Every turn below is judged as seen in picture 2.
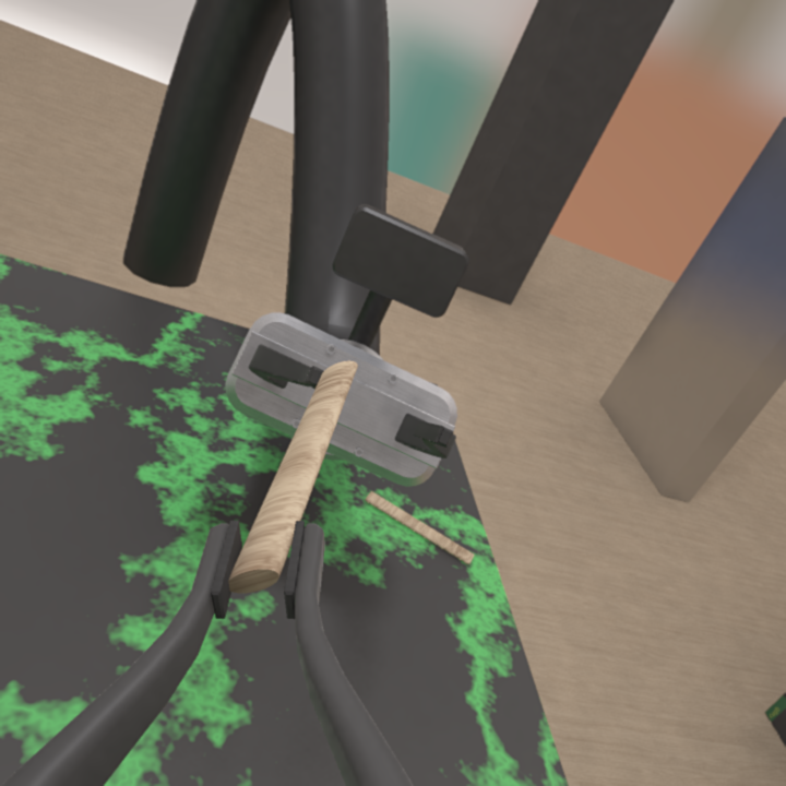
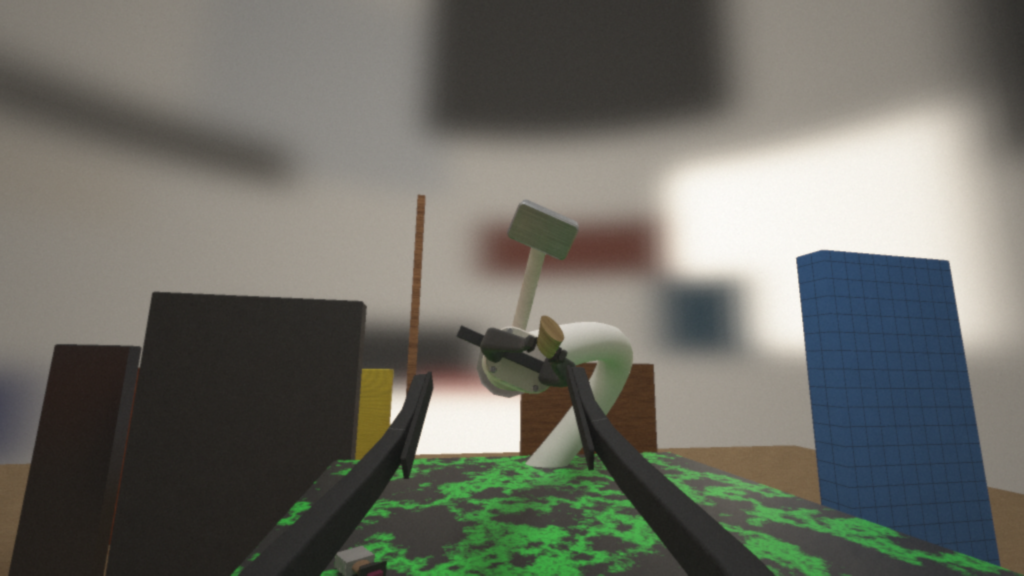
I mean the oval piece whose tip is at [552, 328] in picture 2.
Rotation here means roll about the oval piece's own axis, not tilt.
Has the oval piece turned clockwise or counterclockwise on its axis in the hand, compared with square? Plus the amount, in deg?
clockwise, 27°
